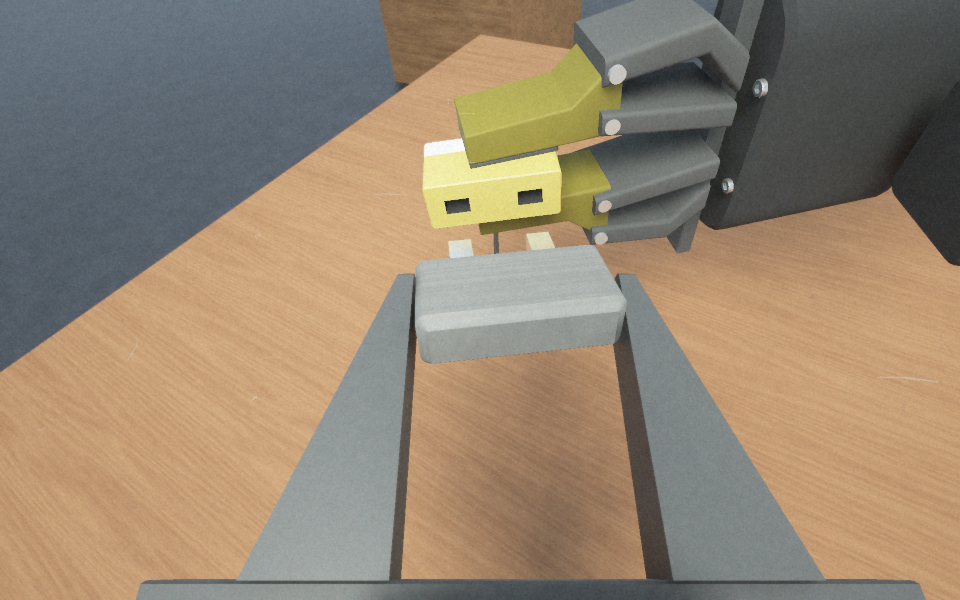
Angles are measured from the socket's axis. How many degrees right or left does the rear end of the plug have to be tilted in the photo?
5° left.
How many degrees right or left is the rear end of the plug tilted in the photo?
5° right.
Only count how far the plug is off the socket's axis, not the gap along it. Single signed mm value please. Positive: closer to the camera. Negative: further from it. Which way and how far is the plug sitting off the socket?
-2
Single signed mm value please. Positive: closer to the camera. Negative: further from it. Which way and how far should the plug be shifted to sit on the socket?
2
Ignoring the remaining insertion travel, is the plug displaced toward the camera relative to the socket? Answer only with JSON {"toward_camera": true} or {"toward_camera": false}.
{"toward_camera": false}
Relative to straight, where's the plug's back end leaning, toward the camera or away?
It's leaning toward the camera.
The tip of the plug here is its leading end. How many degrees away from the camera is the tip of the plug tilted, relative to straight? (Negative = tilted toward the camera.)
13°
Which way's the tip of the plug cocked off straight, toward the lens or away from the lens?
Away
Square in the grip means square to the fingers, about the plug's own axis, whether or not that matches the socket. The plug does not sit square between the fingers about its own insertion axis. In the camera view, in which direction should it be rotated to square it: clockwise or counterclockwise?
Clockwise
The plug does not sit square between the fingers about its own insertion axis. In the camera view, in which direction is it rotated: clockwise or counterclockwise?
Counterclockwise
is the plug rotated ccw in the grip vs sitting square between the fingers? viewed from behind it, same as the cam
yes
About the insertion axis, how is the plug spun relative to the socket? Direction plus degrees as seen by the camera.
CW 5°
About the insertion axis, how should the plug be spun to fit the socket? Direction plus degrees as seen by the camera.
CCW 5°
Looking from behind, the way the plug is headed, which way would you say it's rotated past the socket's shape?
Clockwise.
